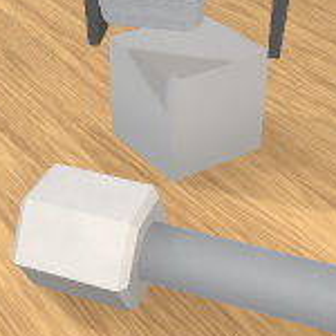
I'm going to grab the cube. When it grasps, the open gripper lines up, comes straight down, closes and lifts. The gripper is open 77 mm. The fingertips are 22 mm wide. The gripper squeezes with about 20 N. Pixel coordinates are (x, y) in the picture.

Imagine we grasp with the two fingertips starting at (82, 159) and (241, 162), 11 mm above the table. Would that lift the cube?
No
